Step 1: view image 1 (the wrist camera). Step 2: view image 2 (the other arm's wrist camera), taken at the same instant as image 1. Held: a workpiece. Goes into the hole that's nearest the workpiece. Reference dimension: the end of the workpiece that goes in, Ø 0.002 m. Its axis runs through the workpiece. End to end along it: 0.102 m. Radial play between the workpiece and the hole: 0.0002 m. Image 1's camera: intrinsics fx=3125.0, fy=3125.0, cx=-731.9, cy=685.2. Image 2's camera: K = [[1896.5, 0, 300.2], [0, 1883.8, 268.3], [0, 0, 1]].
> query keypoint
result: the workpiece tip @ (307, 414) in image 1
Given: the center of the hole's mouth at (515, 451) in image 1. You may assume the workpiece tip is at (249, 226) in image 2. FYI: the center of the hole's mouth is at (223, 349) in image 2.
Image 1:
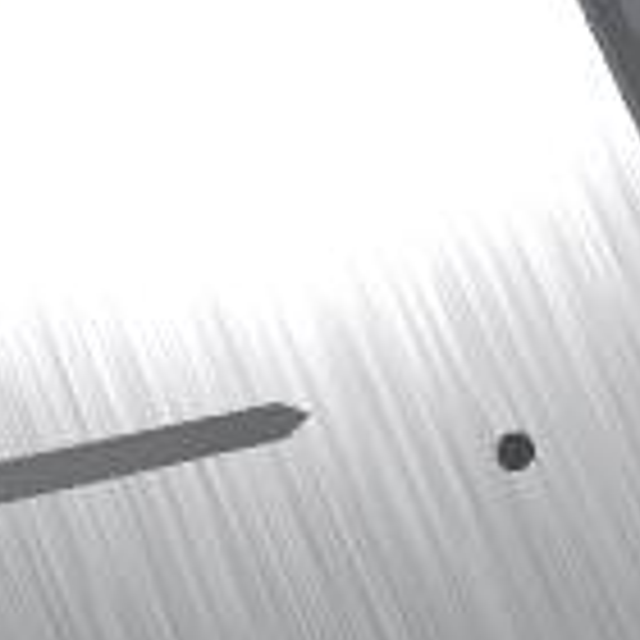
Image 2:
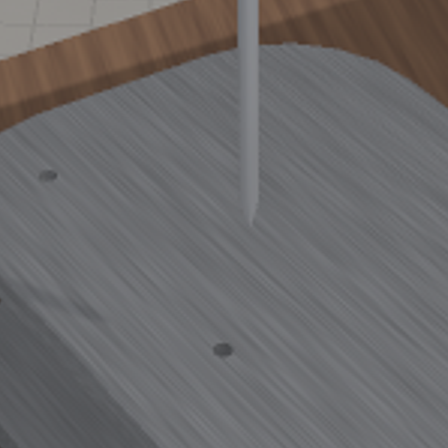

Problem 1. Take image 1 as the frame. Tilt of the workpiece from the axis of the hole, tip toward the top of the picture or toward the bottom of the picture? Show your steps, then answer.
Tip at (307, 414)
20 mm back along its center line: (92, 462)
If it were straight, that would be at (88, 391)
The difference has a component of 70.0 px toward the bottom of the picture
At about 20.38 px/mm, that's 70.0 / 20.38 = 3.4 mm
Its back end leans asin(3.4 / 20) = 10° that way, so its tip points toward the top of the picture
Answer: up
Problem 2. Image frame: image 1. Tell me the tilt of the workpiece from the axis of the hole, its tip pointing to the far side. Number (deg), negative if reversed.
2
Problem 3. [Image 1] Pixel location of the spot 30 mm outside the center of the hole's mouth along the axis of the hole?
(219, 421)
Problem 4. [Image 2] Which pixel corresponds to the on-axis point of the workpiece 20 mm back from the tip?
(248, 49)
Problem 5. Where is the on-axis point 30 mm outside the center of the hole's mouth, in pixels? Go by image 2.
(229, 129)
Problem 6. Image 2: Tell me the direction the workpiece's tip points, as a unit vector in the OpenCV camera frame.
[-0.01, 0.87, 0.50]
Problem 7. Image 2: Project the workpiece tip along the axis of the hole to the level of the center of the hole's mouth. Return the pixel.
(244, 354)
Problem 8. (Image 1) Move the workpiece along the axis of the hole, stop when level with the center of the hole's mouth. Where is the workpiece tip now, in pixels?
(479, 433)
